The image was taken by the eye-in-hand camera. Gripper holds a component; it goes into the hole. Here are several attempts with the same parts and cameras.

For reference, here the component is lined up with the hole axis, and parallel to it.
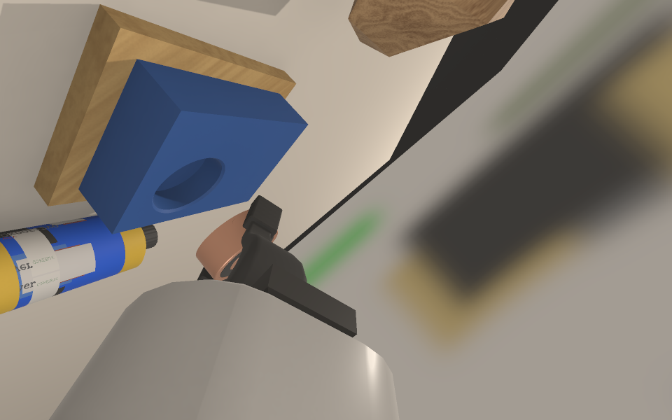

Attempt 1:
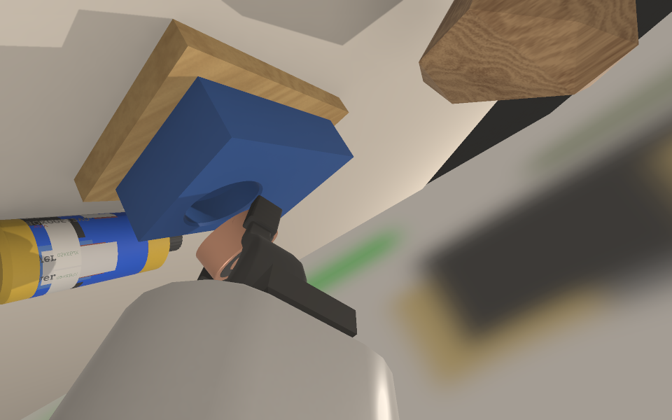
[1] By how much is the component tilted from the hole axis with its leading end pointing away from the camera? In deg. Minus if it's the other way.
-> 0

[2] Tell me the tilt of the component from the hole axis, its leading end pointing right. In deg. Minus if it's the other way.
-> -11

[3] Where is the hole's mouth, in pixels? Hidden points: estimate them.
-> [225, 204]

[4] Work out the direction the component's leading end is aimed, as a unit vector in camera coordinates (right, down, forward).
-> [-0.66, -0.74, 0.15]

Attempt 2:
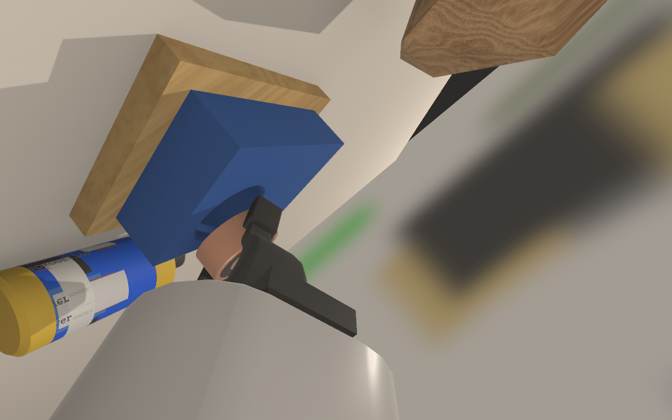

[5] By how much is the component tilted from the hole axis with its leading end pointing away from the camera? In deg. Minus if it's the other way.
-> 2

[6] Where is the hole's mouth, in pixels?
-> [231, 213]

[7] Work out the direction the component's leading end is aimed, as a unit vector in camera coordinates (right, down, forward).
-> [-0.66, -0.74, 0.15]

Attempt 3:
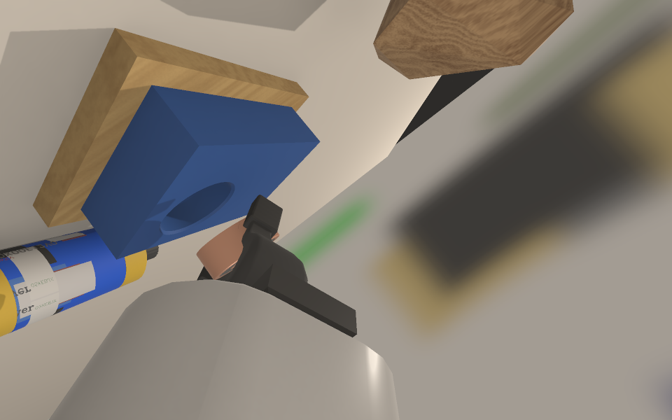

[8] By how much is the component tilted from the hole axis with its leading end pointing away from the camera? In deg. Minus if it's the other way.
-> -5

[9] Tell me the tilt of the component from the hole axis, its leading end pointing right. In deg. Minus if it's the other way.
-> 2

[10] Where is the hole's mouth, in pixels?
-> [199, 208]

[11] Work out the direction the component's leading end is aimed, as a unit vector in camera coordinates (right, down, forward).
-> [-0.58, -0.81, 0.03]

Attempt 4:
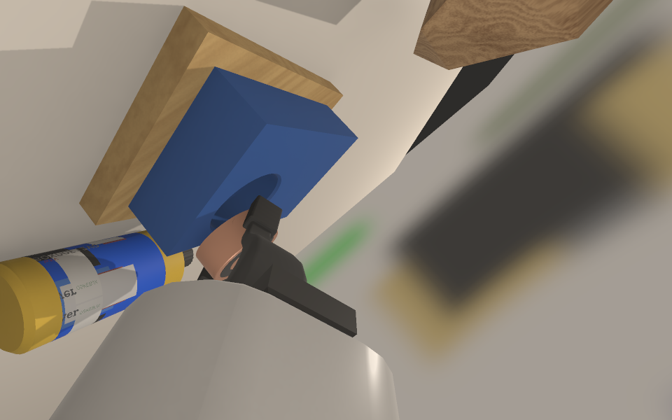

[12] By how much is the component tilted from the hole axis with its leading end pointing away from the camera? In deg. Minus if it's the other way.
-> 0

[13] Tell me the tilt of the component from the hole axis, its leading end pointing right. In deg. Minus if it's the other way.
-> 0

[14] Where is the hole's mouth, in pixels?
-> [247, 203]

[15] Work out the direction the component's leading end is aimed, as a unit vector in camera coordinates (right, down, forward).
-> [-0.66, -0.74, 0.15]
